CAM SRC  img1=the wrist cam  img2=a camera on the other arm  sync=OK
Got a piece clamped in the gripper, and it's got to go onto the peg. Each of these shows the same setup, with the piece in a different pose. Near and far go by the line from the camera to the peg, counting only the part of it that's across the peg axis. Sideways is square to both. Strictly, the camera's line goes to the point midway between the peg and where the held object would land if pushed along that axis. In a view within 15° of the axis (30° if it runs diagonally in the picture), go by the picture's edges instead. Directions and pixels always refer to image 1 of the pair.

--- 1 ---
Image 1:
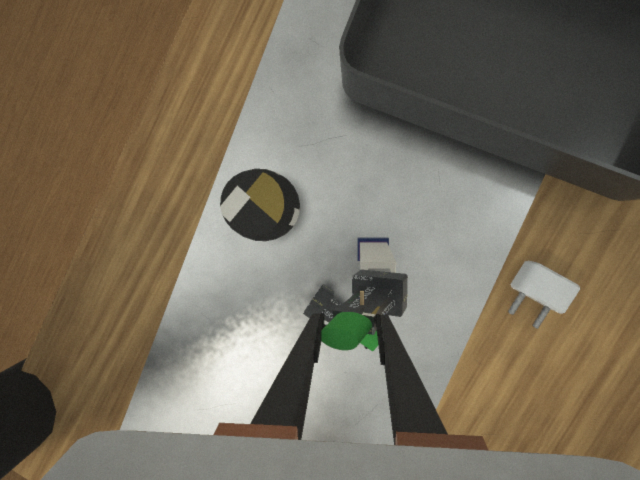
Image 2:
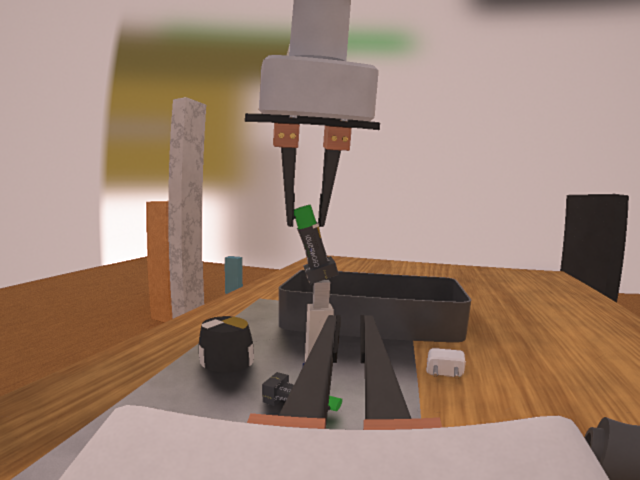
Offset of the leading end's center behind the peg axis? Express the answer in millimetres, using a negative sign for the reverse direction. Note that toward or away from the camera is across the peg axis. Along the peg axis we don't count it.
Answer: 0.0

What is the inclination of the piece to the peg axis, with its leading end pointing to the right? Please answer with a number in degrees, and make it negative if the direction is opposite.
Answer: 18.6

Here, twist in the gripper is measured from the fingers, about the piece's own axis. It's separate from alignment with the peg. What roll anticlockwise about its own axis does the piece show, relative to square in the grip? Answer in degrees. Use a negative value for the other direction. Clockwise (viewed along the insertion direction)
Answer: 0.0
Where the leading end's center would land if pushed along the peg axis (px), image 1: [381, 285]
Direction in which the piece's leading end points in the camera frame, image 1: [0.42, -0.17, 0.89]

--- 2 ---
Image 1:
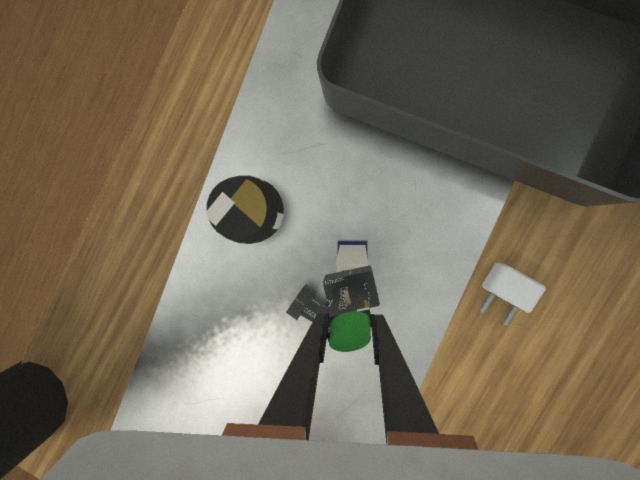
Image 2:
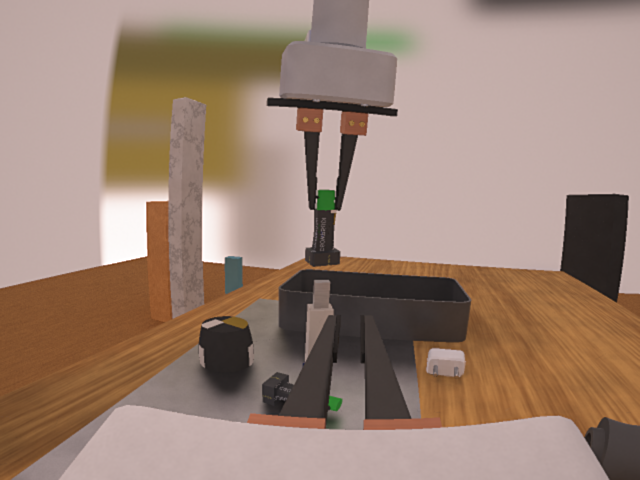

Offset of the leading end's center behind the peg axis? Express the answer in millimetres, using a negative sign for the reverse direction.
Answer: -4.7

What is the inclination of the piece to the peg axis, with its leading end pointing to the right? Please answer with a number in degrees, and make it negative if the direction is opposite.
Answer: 0.0

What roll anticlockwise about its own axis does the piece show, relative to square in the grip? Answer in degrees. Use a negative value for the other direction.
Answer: 12.9

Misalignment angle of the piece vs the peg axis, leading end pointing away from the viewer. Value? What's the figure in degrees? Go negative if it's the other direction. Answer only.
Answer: 0.0
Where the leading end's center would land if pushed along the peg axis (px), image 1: [351, 277]
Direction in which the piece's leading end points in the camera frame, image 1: [0.10, -0.18, 0.98]

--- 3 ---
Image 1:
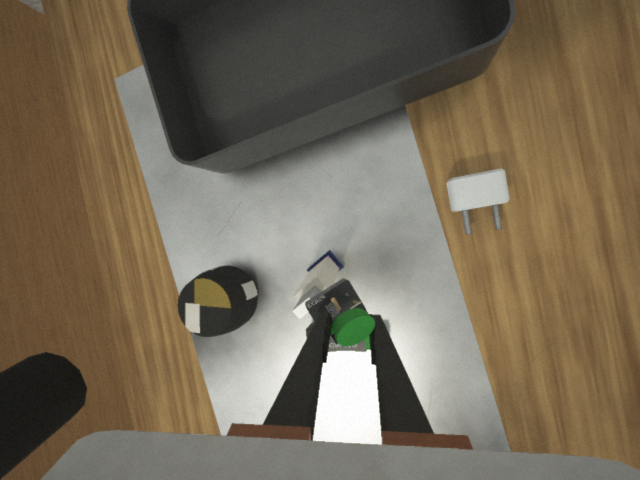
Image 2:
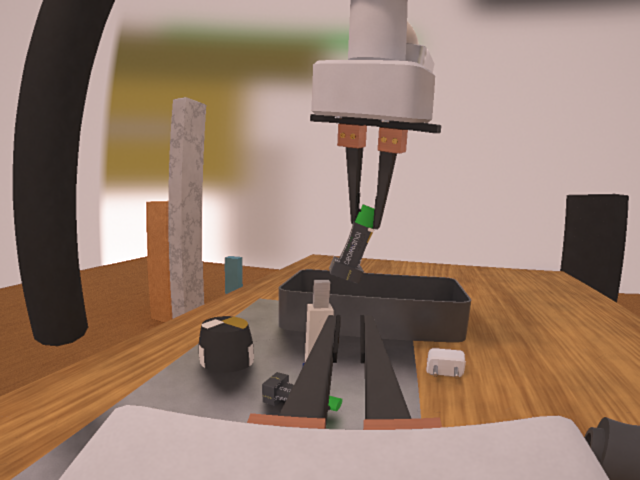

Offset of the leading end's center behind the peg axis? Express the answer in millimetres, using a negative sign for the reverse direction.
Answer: -10.8

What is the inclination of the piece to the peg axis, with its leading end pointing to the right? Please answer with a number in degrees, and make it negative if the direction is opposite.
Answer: -8.2

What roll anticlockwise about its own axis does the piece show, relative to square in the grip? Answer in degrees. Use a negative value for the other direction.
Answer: 31.4

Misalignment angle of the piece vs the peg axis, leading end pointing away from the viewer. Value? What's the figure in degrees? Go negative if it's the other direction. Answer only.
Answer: 15.9
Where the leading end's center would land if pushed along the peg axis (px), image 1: [334, 300]
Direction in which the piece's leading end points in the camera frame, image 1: [-0.09, 0.03, 0.99]

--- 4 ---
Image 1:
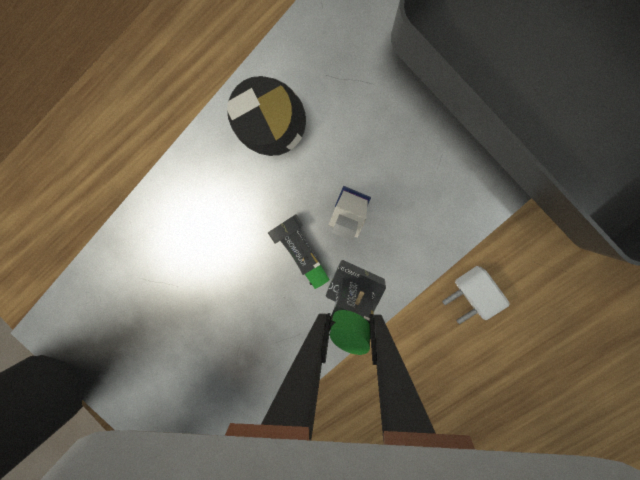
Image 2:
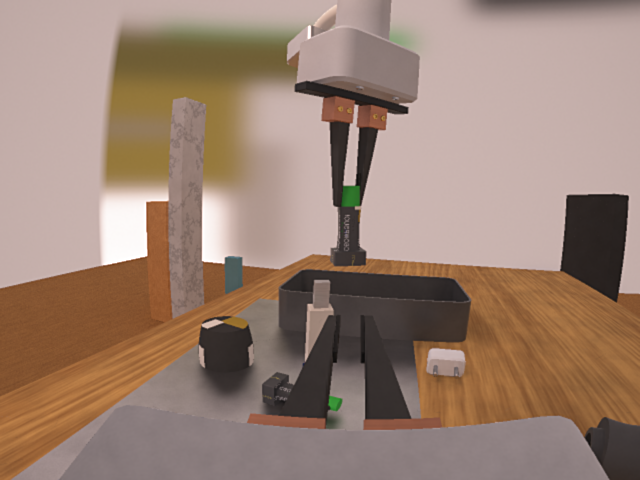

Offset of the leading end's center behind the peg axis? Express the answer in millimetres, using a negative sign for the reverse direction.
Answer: 19.3

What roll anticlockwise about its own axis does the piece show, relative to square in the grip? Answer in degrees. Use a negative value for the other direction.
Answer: -24.6

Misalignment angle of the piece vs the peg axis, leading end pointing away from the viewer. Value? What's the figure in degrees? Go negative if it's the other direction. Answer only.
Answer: 4.8
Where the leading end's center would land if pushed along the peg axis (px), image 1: [357, 268]
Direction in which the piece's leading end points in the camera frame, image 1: [0.14, -0.21, 0.97]

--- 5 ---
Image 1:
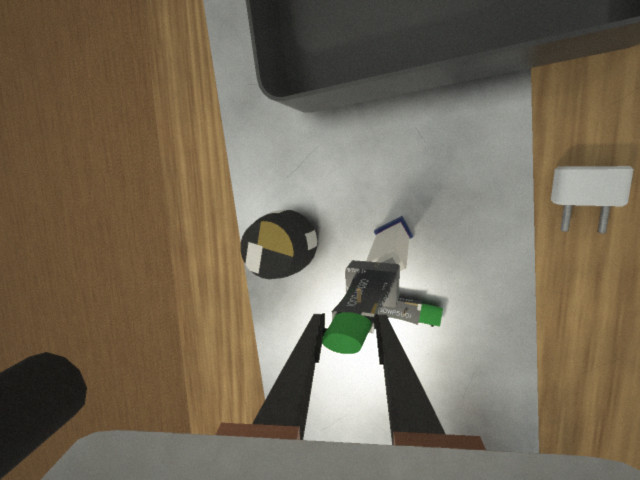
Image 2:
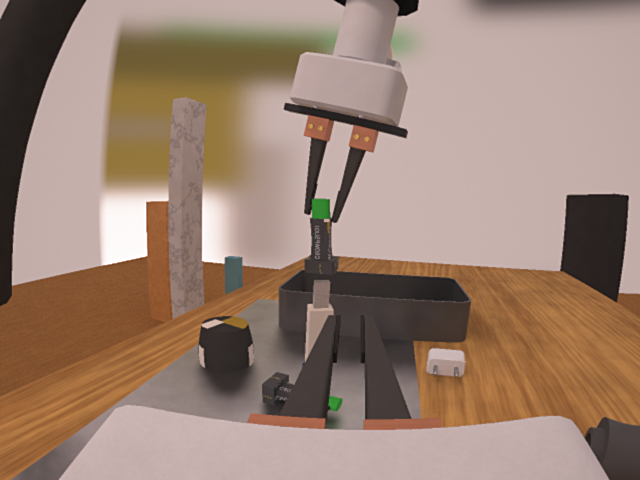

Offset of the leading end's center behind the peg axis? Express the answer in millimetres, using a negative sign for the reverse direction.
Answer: -4.4

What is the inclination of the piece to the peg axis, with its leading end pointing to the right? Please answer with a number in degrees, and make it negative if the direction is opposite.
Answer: 4.6

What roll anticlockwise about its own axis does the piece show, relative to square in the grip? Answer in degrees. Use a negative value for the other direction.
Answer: 0.4
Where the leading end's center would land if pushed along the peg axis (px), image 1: [376, 272]
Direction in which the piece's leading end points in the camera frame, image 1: [0.34, -0.28, 0.90]

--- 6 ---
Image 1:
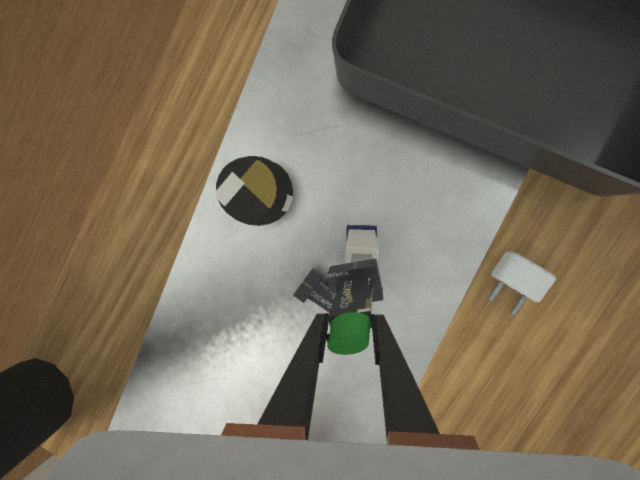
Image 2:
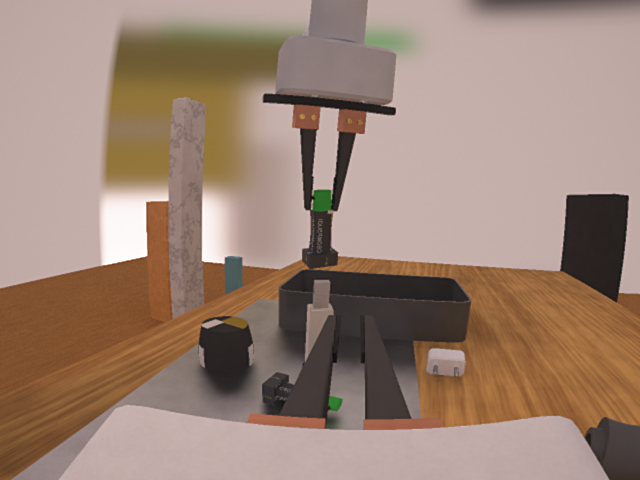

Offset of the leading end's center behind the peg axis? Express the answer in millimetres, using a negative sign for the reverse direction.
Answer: 0.0

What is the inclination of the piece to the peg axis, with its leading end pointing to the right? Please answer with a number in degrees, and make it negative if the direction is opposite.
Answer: 1.9

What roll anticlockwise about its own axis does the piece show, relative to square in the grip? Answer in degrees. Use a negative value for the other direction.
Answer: 11.7

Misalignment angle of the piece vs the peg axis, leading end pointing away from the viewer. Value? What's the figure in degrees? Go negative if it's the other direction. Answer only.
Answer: -3.8
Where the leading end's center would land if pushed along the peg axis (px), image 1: [356, 269]
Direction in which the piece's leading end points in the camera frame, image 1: [0.15, -0.28, 0.95]
